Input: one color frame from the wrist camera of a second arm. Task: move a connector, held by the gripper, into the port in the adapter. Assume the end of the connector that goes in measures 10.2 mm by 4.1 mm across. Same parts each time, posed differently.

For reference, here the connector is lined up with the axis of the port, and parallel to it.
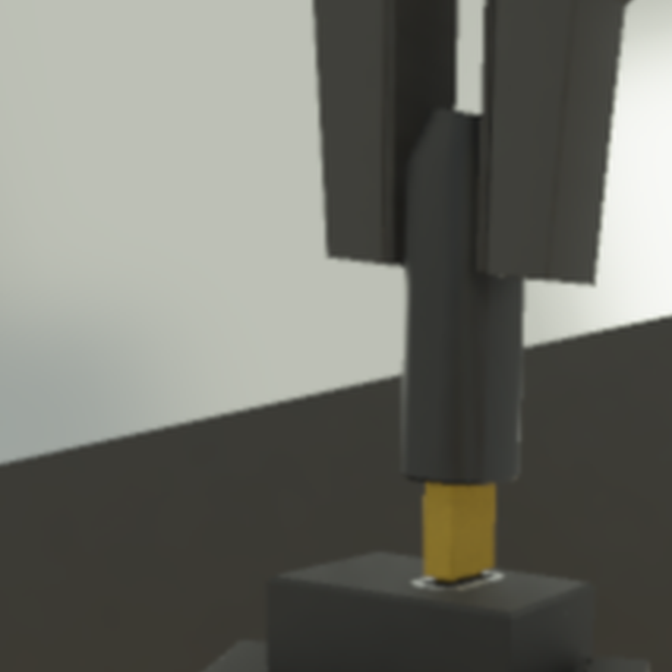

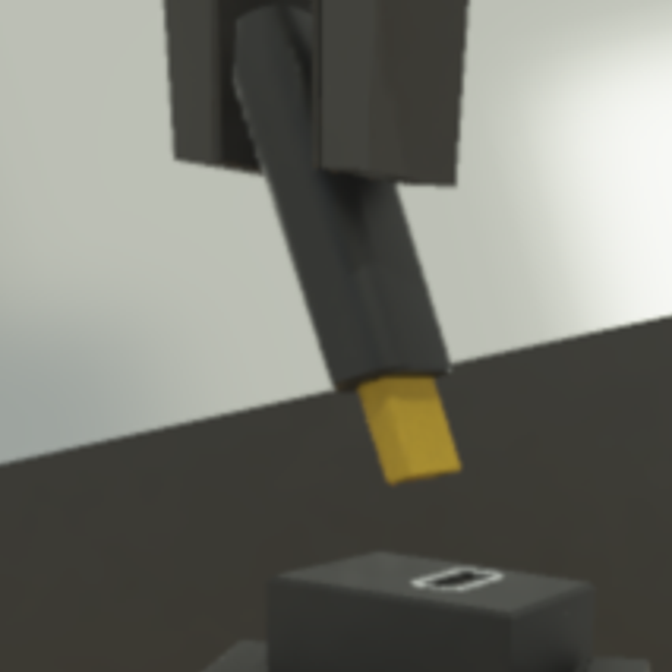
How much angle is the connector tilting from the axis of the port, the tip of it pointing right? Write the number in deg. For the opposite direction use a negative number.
+18

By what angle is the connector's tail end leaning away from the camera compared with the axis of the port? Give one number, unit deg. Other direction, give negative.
+11

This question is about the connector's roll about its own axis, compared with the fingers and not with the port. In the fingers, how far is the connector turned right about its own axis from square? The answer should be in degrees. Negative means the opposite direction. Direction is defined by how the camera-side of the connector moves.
+14

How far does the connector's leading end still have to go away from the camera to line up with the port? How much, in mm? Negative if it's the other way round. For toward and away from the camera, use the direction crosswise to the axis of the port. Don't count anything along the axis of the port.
+1.5
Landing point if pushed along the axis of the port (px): (423, 580)

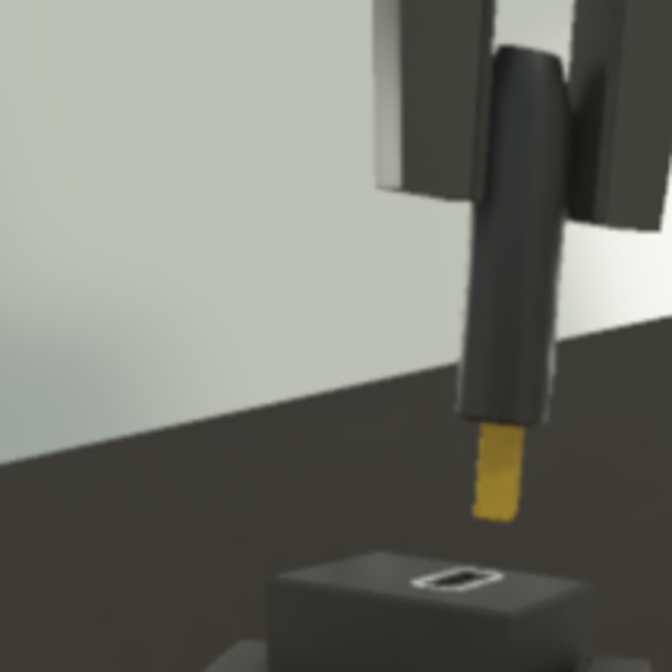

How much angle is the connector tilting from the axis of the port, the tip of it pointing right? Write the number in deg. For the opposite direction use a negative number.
-2

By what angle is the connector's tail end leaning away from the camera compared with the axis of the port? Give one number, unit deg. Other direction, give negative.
-1

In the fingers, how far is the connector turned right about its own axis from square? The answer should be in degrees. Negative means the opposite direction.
-22

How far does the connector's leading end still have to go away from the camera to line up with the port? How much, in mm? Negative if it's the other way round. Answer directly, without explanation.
-0.2
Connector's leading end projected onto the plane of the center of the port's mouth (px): (494, 580)

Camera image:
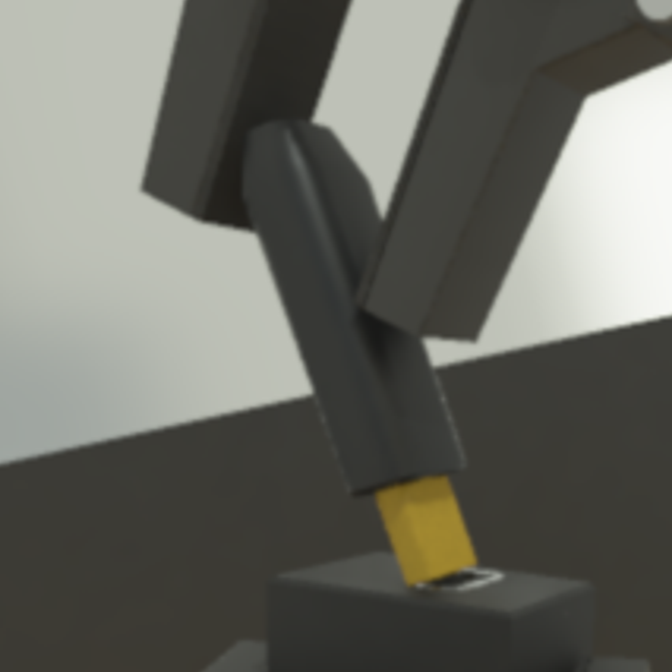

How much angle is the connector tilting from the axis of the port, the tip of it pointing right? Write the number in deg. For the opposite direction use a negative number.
+20

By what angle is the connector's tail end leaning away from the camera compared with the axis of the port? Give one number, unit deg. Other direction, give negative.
+9

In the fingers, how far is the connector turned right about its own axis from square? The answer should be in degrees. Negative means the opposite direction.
+2

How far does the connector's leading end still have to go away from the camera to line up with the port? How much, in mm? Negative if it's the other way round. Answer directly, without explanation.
+2.9
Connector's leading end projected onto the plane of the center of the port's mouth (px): (443, 583)

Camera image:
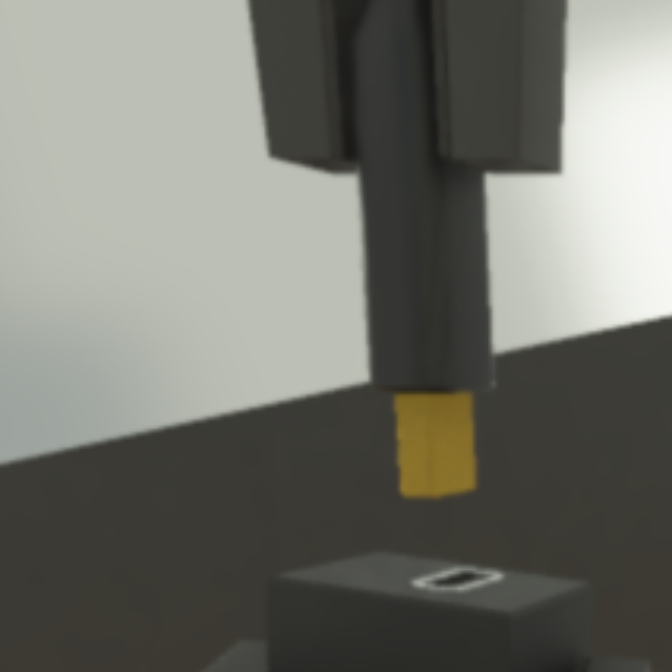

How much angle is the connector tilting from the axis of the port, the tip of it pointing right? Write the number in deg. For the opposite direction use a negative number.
+4

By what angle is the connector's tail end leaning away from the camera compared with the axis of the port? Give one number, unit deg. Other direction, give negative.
+2

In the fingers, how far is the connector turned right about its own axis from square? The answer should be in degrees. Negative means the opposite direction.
-4

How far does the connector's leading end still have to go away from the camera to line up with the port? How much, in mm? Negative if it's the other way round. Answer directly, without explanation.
+6.9
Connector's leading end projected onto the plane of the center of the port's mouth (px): (437, 590)

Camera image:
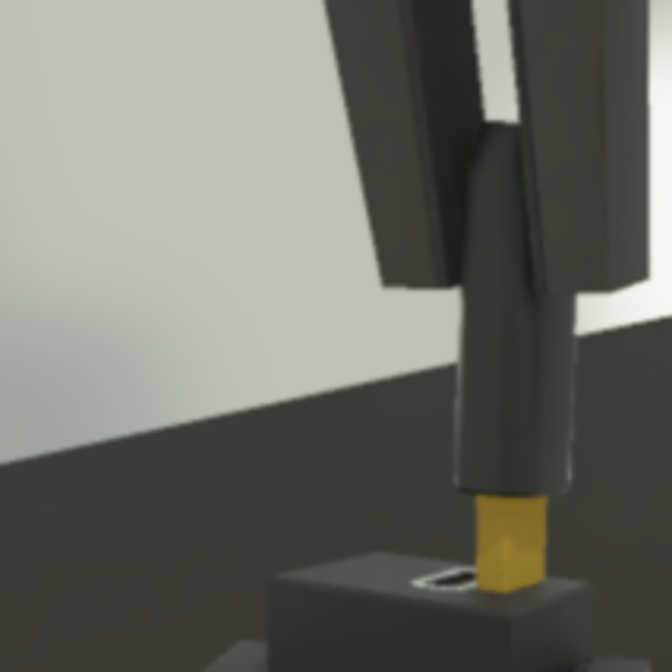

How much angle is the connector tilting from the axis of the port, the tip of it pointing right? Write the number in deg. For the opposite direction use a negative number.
0

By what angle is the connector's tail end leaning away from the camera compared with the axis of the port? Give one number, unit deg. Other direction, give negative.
+1

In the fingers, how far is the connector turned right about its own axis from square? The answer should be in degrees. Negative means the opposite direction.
0

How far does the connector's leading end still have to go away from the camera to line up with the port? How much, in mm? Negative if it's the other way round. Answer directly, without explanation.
+3.2
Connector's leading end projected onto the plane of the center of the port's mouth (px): (510, 587)

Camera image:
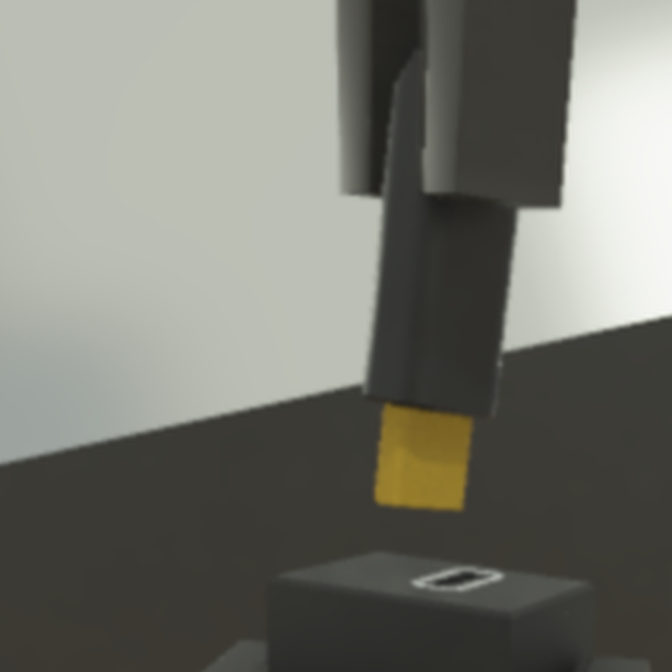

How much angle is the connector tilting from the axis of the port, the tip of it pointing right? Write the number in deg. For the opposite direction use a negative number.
-5

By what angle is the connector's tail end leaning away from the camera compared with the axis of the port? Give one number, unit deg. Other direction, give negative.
+4

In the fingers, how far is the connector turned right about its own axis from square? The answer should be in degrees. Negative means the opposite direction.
+13
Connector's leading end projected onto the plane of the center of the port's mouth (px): (417, 578)

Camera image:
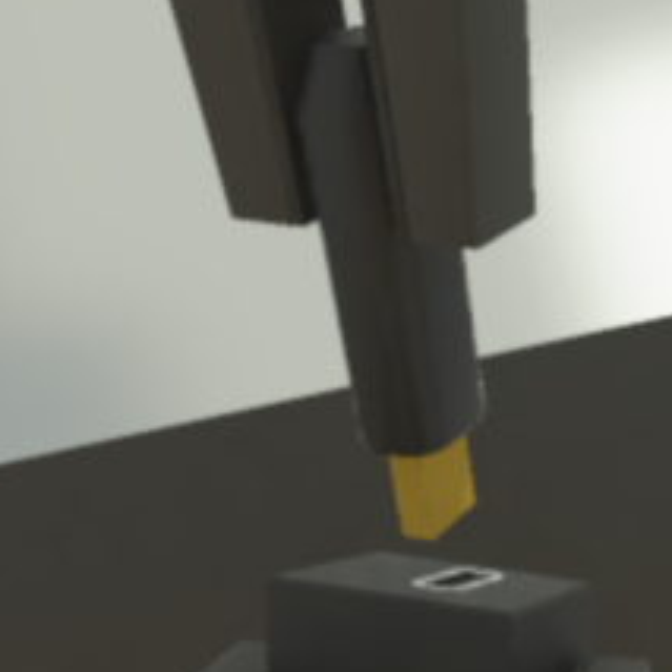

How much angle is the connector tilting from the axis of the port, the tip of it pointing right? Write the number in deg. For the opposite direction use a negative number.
+9

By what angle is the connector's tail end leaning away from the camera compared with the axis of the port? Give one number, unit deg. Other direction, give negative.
-19

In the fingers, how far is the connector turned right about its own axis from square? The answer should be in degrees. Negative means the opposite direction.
0

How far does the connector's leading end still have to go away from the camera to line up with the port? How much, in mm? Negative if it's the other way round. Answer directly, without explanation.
+3.7
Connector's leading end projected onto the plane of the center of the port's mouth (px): (438, 585)
